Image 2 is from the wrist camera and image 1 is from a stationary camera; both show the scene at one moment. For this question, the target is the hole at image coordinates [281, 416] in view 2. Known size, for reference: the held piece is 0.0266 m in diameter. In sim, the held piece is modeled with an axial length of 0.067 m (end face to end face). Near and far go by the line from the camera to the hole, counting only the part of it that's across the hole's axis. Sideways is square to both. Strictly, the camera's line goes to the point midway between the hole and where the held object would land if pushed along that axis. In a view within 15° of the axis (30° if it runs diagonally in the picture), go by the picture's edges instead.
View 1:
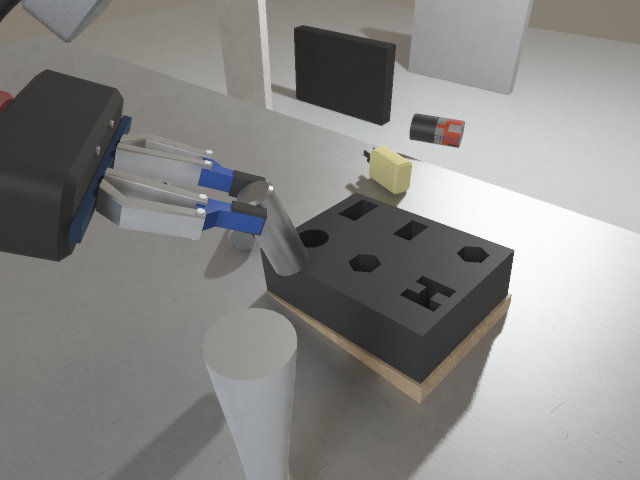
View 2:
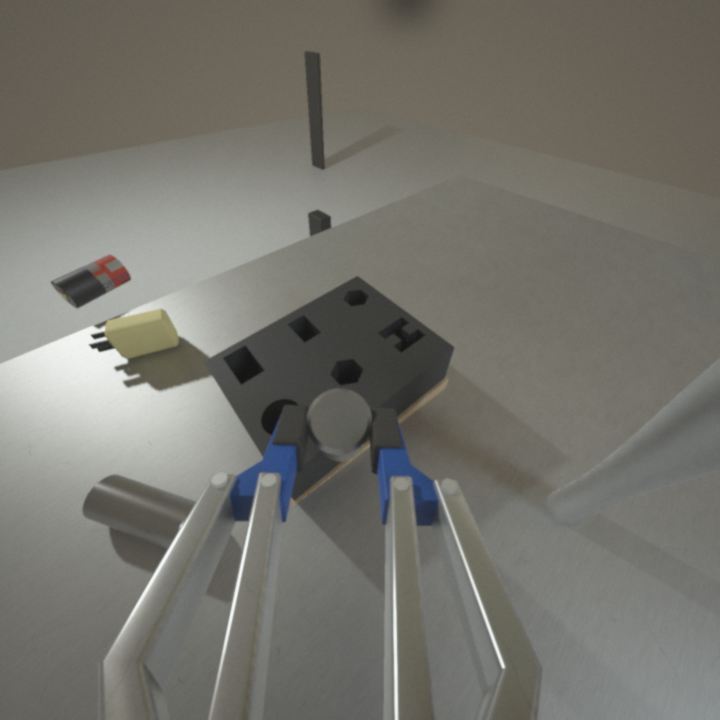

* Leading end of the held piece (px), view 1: (292, 264)
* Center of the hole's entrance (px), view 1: (312, 238)
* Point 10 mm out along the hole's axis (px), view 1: (311, 227)
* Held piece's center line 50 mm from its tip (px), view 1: (263, 212)
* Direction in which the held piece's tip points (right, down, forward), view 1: [0.35, 0.72, 0.60]
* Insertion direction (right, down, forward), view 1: [0.08, 0.84, 0.54]
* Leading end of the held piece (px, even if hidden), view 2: (340, 438)
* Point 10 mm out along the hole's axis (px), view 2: (277, 409)
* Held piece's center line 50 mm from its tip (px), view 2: (339, 425)
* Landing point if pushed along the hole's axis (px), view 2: (341, 441)
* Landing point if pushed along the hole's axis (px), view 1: (293, 270)
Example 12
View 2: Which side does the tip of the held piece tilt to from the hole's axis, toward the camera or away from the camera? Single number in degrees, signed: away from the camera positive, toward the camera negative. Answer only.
17
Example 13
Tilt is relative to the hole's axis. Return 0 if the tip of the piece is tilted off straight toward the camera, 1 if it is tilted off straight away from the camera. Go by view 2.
1
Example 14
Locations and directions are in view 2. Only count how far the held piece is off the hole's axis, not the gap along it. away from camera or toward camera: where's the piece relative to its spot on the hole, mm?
toward camera, 33 mm
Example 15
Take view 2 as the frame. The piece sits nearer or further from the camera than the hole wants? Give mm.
Nearer, 33 mm.
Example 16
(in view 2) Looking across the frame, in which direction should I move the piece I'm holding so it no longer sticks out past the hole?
To the left.
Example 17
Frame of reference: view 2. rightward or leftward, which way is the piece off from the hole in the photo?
rightward
